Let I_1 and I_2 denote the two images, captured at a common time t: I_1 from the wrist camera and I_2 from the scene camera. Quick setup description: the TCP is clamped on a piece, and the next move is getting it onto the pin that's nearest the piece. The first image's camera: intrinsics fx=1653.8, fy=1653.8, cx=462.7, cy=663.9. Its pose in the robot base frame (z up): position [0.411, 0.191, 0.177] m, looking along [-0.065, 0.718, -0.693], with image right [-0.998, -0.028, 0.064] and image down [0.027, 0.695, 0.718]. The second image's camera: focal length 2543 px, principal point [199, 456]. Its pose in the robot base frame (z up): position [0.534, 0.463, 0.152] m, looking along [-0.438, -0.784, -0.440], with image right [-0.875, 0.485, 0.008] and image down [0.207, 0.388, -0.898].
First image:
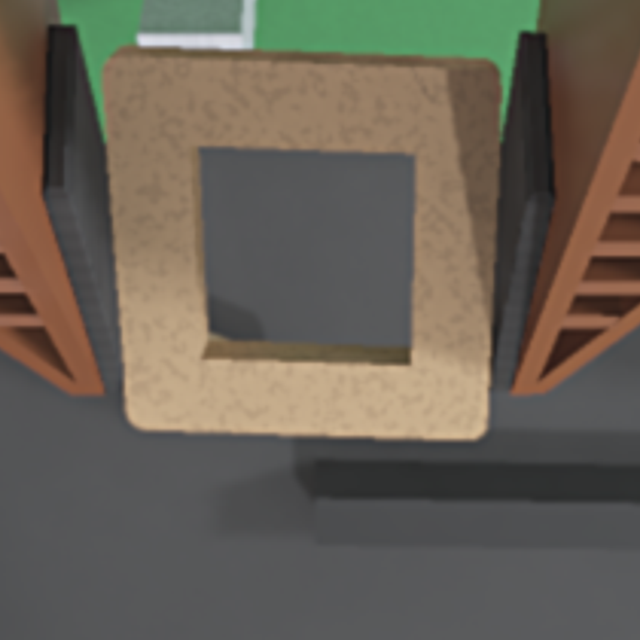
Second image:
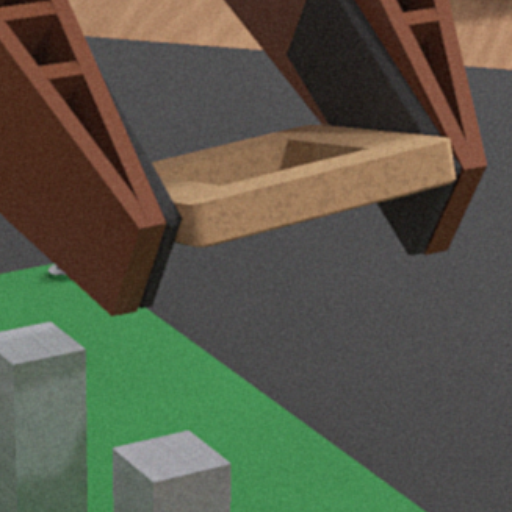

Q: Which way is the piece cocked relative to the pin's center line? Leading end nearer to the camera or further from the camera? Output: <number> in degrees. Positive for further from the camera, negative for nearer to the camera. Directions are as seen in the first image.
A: 13.6
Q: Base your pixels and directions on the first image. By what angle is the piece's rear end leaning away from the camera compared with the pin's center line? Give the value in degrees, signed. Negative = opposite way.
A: -13.6
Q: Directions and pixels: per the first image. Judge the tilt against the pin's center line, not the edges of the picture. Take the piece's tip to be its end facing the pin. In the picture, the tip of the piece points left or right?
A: right
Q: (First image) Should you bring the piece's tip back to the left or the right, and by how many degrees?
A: The left, 5.1°
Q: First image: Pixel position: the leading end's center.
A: [309, 242]
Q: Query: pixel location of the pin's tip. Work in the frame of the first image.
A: [194, 84]
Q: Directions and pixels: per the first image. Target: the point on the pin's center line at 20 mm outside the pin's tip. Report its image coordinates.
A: [182, 204]
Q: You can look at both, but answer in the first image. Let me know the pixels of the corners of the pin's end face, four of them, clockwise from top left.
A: [137, 35], [241, 35], [248, 130], [148, 131]
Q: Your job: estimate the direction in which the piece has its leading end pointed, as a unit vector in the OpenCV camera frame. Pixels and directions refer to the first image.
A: [-0.01, -0.53, 0.85]
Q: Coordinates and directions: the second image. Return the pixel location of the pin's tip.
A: [171, 455]
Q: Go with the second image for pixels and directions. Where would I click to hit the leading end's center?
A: [262, 202]
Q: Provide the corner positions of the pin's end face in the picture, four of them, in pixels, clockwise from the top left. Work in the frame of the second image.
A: [112, 448], [188, 430], [231, 463], [153, 482]
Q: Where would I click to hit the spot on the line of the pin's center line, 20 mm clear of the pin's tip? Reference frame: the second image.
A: [172, 271]
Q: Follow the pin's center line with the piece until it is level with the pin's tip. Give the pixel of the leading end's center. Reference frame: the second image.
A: [257, 436]
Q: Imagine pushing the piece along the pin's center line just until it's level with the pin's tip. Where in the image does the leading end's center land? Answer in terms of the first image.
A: [309, 85]
